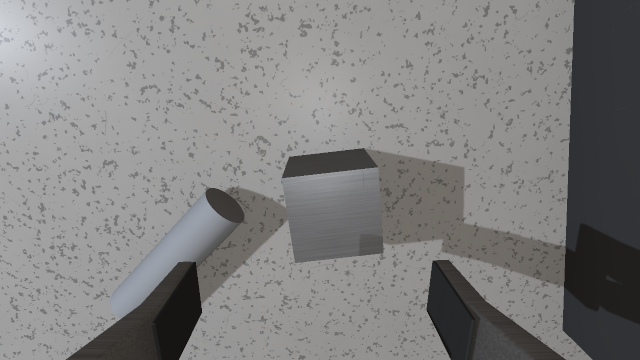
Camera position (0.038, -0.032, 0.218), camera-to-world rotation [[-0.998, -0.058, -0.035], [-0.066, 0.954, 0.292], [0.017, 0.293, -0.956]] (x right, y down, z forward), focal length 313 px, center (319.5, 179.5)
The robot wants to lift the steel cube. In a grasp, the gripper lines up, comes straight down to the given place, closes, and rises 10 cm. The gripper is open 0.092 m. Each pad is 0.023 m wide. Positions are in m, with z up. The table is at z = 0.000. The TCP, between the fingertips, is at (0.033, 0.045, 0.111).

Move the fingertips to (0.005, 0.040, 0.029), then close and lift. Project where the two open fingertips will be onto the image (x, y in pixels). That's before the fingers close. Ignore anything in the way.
(286, 204) and (428, 204)

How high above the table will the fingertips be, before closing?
0.029 m

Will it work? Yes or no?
Yes
